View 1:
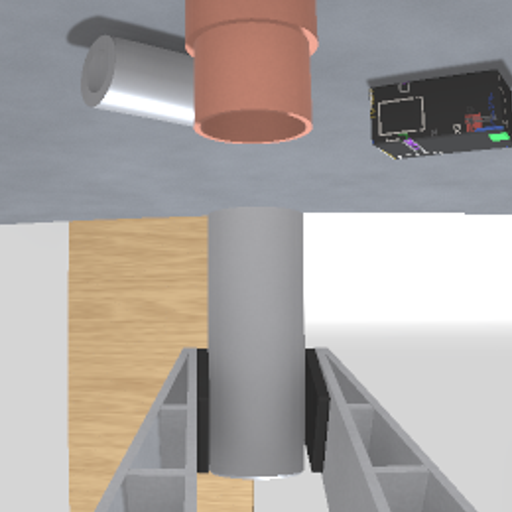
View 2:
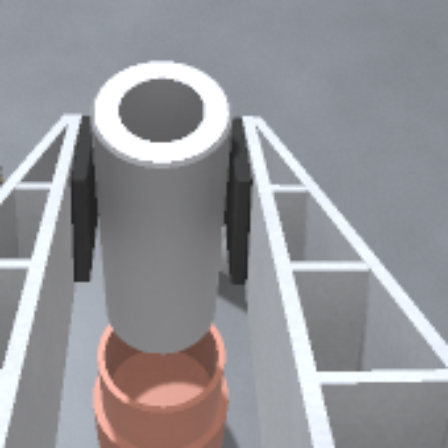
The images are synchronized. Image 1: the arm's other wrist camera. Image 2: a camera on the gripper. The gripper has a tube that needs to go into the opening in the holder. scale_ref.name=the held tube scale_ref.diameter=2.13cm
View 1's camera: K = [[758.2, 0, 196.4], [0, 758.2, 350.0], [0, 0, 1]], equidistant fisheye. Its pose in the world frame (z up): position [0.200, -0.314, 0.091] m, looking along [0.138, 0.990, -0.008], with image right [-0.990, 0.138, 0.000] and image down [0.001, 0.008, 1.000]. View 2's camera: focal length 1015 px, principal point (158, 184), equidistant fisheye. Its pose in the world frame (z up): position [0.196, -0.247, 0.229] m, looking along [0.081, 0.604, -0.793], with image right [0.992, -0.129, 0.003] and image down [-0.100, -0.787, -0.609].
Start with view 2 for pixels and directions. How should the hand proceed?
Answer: It's lined up and straight, so guide it straight in.
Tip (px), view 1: (255, 215)
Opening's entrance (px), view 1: (253, 127)
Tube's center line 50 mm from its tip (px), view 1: (256, 441)
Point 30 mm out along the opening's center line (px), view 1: (254, 258)
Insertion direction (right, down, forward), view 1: [0.00, -1.00, 0.01]
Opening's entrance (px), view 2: (161, 355)
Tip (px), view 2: (161, 305)
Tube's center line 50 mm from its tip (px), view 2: (161, 138)
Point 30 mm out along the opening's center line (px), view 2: (162, 279)
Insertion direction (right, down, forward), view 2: [0.00, 0.61, 0.79]
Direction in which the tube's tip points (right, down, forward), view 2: [0.00, 0.61, 0.79]
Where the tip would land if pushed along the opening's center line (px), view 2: (160, 354)
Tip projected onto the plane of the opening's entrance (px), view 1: (254, 128)
